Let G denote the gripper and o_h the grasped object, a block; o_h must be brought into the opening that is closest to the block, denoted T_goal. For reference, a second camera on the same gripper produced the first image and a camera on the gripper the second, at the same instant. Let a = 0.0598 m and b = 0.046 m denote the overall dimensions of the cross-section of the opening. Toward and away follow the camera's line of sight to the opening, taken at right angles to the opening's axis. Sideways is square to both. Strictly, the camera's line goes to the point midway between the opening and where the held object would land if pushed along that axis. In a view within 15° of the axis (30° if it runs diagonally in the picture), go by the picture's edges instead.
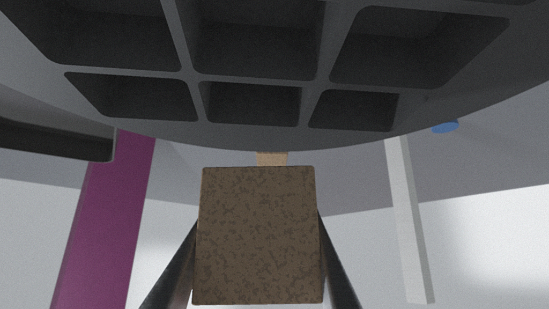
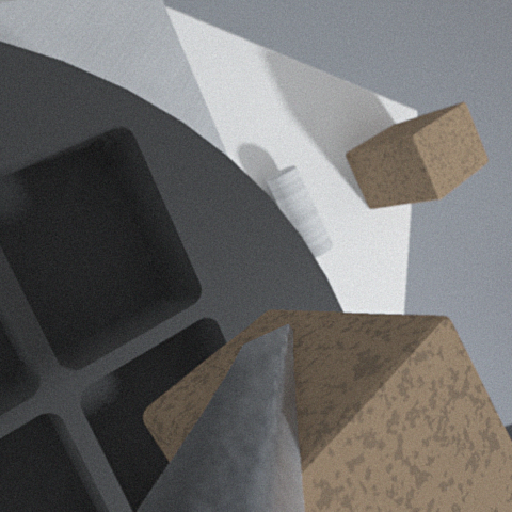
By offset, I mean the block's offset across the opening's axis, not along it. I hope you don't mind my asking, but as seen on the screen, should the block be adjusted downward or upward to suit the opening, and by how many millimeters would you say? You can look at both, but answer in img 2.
Downward, 6.5 mm
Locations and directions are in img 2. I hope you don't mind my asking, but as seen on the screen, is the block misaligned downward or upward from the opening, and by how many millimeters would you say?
Upward, 6.5 mm
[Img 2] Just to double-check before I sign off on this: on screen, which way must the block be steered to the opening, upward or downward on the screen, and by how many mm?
Downward, 6.5 mm
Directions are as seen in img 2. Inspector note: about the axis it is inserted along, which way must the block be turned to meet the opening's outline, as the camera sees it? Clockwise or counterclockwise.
clockwise
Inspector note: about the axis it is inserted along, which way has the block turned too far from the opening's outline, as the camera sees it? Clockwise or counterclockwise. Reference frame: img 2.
counterclockwise
